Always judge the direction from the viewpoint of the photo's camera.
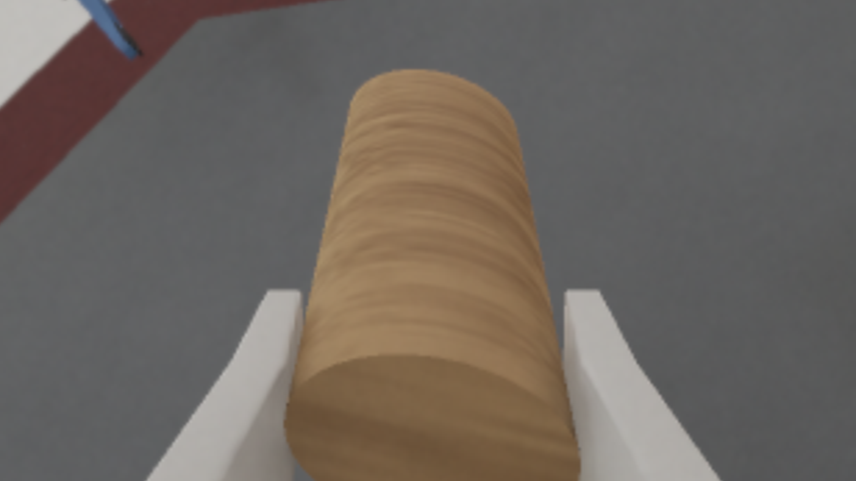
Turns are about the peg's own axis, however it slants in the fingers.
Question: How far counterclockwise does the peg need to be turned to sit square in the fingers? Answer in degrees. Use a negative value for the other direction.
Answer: 16
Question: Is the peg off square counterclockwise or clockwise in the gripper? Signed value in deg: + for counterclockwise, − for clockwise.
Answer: -16
